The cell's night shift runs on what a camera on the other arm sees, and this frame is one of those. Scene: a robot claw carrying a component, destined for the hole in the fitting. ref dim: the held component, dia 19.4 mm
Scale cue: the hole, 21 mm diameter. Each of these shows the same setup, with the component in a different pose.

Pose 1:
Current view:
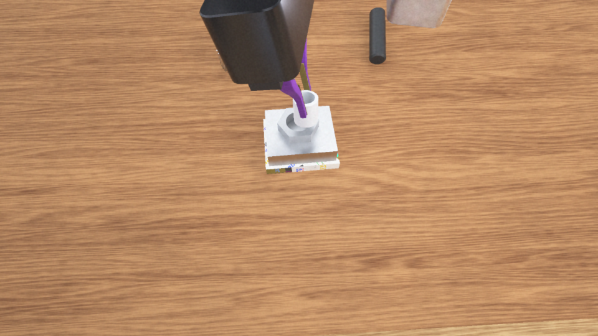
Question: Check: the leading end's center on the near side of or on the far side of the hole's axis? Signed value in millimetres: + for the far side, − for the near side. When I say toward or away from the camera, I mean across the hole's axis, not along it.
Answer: -6.5

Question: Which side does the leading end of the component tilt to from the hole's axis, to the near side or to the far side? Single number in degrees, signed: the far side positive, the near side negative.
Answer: -8

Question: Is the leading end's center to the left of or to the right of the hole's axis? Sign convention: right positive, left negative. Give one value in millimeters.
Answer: +6.3

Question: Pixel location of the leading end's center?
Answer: [306, 119]

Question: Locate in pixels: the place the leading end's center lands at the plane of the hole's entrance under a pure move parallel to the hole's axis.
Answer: [305, 127]

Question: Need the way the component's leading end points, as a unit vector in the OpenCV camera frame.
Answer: [0.04, 0.64, 0.77]

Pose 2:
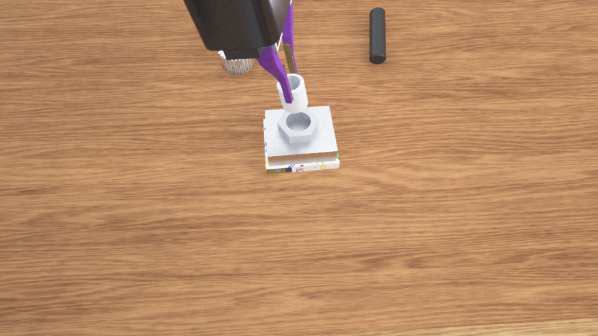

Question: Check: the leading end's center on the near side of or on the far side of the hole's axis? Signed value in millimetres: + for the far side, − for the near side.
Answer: -6.2

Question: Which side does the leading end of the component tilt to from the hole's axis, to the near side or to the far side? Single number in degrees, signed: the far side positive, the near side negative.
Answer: +1

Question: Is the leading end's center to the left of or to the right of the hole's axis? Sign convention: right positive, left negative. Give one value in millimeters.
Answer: -2.2

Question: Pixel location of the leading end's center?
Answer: [295, 103]

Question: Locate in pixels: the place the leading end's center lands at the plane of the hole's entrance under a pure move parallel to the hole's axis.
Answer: [295, 127]

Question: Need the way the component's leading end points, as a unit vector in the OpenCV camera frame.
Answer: [0.15, 0.50, 0.85]

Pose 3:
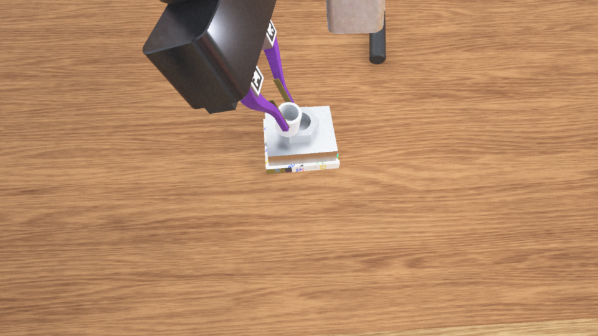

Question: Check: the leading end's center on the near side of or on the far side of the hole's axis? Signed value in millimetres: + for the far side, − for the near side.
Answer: -7.0

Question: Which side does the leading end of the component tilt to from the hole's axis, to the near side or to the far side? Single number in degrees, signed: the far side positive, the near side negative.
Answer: +9

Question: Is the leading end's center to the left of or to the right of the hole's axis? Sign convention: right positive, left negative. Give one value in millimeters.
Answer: -9.5

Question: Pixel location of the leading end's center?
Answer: [287, 126]

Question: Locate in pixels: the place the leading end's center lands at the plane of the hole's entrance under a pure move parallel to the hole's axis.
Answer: [287, 128]

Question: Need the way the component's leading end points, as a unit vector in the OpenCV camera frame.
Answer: [-0.12, 0.38, 0.92]

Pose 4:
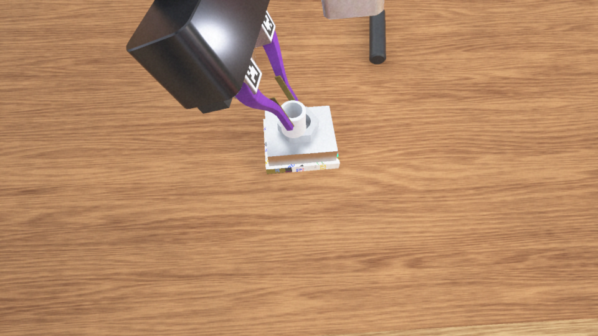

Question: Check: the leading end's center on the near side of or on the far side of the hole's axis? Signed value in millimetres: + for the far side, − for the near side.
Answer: -16.4

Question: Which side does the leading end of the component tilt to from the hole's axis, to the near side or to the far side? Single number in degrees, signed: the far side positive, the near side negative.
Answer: +2

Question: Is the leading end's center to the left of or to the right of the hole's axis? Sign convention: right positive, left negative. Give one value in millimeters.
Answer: -3.8

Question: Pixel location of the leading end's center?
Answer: [293, 127]

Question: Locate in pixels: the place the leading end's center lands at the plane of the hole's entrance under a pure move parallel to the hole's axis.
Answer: [293, 137]

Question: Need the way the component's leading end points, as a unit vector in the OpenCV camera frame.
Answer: [0.03, 0.49, 0.87]

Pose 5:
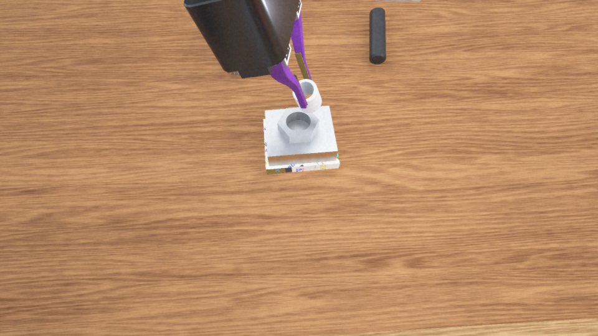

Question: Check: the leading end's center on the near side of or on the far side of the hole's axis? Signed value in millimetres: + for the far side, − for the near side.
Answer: +9.3

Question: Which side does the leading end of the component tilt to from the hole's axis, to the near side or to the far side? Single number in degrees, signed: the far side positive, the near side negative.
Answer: +18

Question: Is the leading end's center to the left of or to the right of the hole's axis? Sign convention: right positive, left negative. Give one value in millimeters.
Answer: +9.5

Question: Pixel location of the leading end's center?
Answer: [310, 102]

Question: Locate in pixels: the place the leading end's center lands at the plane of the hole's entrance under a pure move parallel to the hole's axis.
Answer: [309, 112]

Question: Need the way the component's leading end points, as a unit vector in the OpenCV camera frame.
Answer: [0.23, 0.23, 0.95]

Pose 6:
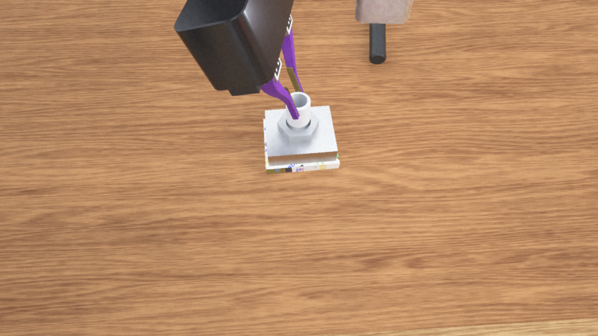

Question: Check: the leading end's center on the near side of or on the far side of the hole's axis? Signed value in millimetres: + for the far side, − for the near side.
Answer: 0.0

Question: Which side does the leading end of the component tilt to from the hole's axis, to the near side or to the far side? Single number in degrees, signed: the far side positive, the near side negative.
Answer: 0

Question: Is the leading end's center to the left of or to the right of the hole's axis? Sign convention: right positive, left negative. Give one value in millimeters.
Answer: 0.0

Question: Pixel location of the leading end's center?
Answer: [298, 118]

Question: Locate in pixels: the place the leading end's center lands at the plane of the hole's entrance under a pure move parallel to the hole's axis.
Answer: [298, 121]

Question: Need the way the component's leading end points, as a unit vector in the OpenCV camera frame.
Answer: [0.00, 0.52, 0.85]

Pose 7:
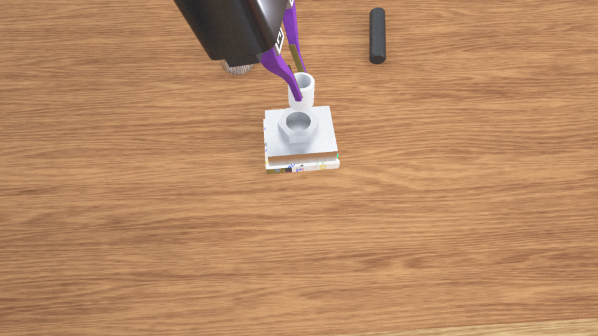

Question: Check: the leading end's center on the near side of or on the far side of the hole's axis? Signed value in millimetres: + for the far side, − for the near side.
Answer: -0.3

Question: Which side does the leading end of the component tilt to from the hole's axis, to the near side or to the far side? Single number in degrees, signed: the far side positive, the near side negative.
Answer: 0

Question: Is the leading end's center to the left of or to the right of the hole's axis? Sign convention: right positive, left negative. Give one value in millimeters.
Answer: +2.3

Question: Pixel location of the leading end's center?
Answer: [301, 101]

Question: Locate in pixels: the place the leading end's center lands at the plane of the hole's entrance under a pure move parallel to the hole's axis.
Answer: [301, 121]

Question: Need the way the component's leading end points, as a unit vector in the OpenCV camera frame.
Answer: [0.00, 0.52, 0.85]

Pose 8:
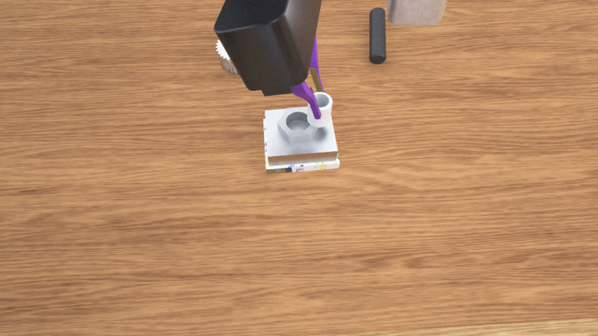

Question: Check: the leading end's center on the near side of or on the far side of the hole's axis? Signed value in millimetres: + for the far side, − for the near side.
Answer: +3.1

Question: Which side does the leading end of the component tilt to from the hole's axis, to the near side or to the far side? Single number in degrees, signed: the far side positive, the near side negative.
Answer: 0

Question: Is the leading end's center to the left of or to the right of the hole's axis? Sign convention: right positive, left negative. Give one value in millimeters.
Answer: +17.1

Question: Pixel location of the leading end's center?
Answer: [318, 118]

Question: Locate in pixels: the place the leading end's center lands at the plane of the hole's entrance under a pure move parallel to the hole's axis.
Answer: [318, 118]

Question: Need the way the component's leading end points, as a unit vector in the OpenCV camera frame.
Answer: [0.00, 0.53, 0.85]
